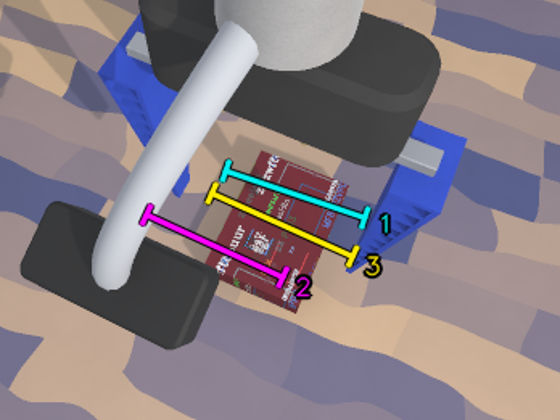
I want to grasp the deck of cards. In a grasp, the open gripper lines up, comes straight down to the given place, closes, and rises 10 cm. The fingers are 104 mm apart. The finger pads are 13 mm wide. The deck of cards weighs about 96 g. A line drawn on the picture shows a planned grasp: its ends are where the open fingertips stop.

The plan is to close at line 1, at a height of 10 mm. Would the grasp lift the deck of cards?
Yes
